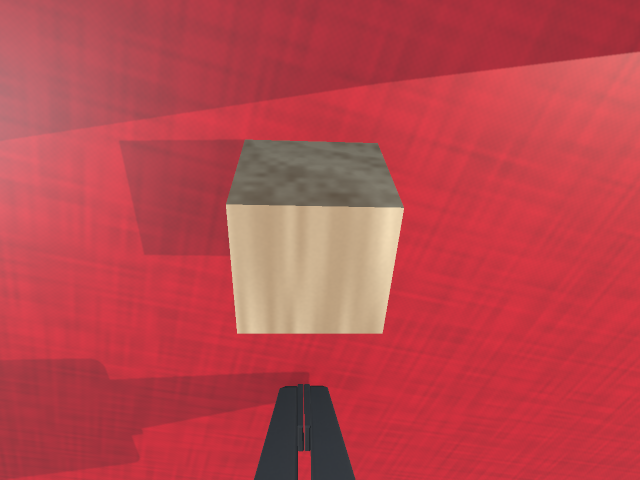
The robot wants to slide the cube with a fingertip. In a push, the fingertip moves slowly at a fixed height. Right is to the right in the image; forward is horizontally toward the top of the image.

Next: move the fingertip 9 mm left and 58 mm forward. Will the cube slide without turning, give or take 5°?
No.

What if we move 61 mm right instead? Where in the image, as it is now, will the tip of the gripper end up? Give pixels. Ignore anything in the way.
(501, 389)

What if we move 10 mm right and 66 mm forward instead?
(343, 206)
